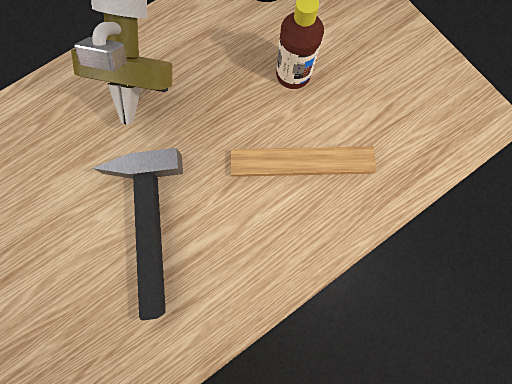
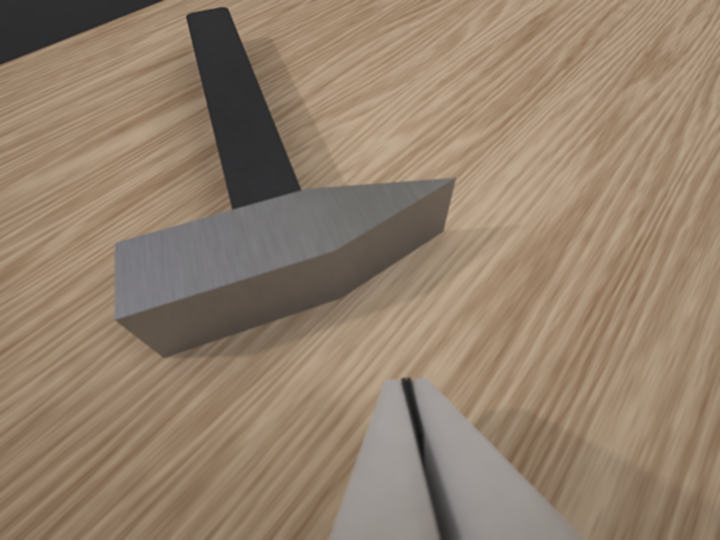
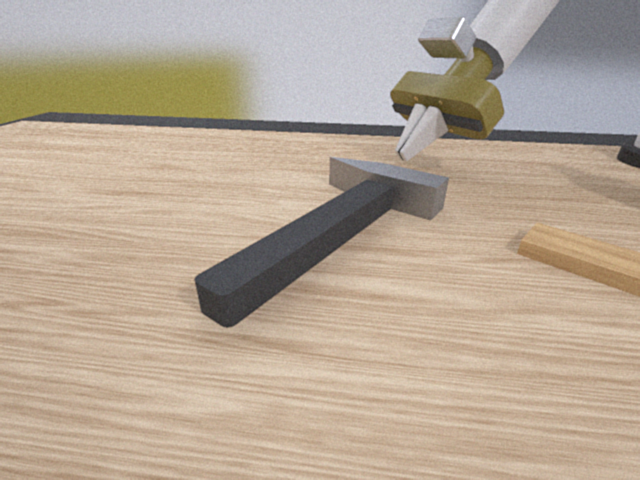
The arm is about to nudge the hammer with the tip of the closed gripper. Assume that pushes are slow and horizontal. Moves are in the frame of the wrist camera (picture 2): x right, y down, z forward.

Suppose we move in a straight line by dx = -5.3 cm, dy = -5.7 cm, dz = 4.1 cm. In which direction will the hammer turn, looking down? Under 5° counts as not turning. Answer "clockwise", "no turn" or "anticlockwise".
no turn

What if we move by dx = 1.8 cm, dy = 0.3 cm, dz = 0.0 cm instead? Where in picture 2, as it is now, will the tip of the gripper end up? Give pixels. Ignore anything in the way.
[470, 413]

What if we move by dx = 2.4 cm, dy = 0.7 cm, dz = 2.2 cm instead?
[469, 399]

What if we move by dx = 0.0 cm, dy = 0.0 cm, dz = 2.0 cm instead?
[398, 380]

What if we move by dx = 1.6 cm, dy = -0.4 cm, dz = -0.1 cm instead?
[463, 388]

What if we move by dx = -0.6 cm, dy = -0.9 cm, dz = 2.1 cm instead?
[381, 351]

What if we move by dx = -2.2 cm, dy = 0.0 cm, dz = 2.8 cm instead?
[333, 373]

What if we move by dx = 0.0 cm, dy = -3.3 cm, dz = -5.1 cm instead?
[453, 291]
